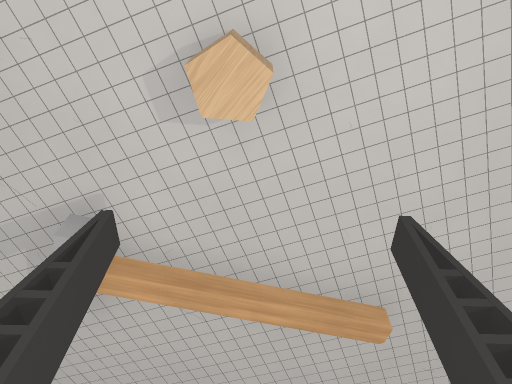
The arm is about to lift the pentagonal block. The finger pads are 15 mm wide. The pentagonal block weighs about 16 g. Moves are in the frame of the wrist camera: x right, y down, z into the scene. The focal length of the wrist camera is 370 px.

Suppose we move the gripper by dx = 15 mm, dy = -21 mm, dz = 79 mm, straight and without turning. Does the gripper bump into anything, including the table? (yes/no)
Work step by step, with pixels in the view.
Path of the gripper's tip: [255, 230] to [283, 178]
Height above the table: 107 mm to 28 mm
Nothing is in the way.
Answer: no

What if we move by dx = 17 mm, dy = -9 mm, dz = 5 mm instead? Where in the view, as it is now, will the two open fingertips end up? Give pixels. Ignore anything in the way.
[168, 200] and [436, 206]

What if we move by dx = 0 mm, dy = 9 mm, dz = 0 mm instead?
[117, 253] and [395, 258]

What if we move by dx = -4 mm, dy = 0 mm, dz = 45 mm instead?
[144, 218] and [350, 222]
